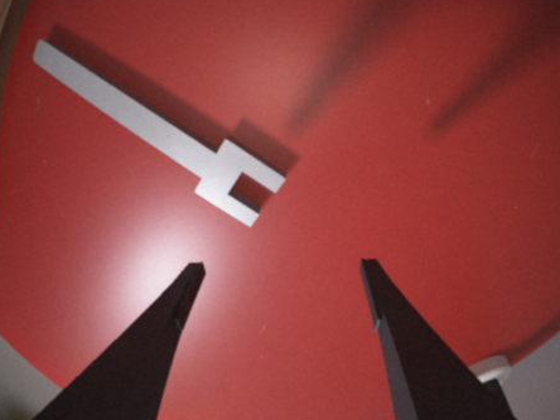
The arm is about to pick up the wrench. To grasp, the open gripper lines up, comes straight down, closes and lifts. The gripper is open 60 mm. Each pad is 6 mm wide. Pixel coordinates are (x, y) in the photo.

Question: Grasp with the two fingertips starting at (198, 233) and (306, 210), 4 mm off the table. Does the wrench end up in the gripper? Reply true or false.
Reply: false
